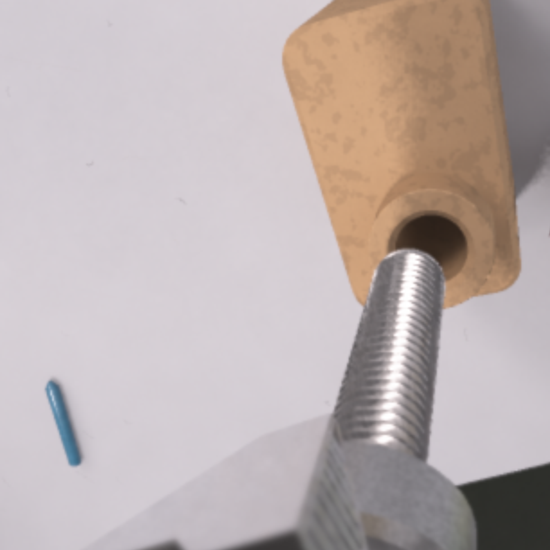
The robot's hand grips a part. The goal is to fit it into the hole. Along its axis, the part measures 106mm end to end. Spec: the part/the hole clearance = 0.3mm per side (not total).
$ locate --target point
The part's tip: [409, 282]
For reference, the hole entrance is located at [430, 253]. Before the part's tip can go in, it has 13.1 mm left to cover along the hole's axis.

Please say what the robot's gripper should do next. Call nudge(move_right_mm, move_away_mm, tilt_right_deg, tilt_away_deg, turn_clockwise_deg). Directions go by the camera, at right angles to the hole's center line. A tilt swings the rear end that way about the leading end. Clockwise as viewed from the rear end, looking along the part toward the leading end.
nudge(4.4, -3.1, 0, 0, 0)
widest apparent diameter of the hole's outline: 74 px
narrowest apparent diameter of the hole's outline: 69 px
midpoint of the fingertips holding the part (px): [353, 521]
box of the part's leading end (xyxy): [376, 249, 443, 312]
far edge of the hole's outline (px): [424, 286]
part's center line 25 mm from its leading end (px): [400, 329]
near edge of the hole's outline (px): [437, 218]
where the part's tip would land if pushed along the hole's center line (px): [413, 261]
